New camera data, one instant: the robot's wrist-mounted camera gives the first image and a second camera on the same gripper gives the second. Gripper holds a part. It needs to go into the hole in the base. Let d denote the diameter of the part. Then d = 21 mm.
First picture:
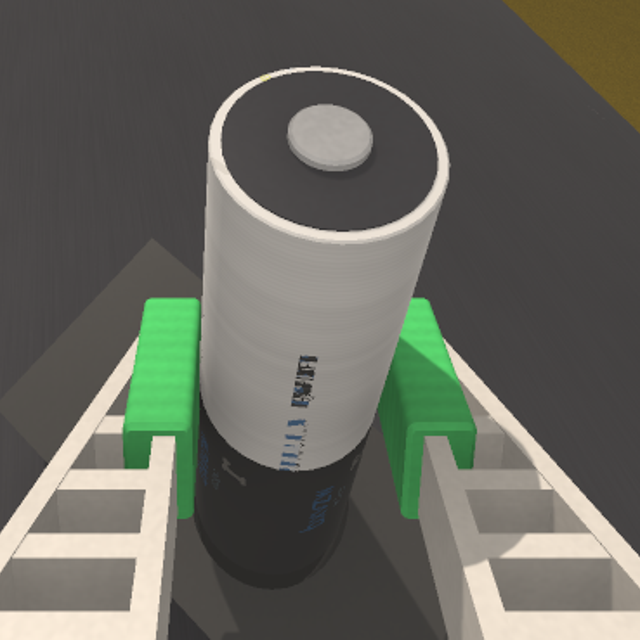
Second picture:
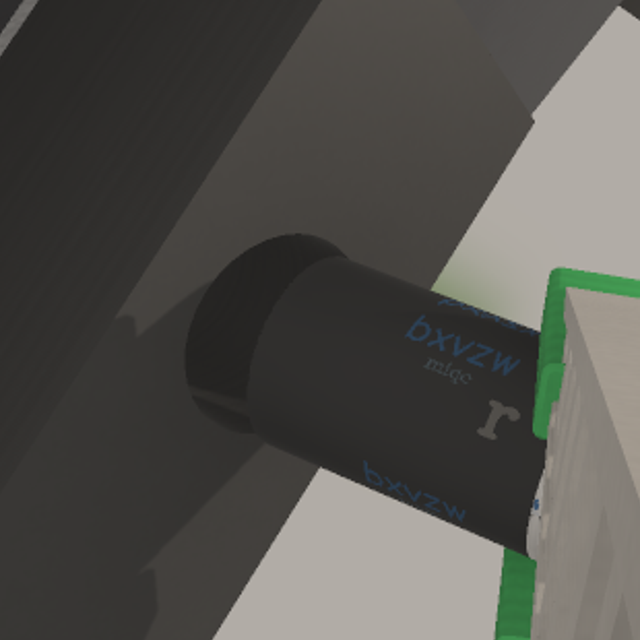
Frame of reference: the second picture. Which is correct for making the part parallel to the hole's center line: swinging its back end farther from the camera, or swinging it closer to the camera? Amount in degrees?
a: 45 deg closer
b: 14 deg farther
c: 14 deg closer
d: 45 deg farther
c
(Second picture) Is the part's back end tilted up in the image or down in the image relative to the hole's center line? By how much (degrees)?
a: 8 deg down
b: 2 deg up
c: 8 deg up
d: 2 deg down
c
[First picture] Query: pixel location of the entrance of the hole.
(269, 493)
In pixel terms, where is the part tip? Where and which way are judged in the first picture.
(269, 489)
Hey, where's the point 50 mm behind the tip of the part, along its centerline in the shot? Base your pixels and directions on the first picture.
(305, 278)
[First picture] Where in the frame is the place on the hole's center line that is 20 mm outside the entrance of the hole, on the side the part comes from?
(275, 474)
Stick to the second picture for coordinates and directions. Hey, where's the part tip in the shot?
(308, 351)
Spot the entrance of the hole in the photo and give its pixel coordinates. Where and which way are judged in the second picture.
(281, 337)
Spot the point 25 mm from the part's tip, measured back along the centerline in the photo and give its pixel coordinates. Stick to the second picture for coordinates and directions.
(523, 439)
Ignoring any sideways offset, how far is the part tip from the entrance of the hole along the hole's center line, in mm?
4.5 mm
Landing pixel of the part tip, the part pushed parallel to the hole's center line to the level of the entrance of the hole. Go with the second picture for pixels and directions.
(281, 335)
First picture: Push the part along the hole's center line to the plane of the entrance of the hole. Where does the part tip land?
(268, 493)
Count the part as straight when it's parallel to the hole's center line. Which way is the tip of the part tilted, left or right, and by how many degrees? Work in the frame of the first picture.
Left, 3 degrees
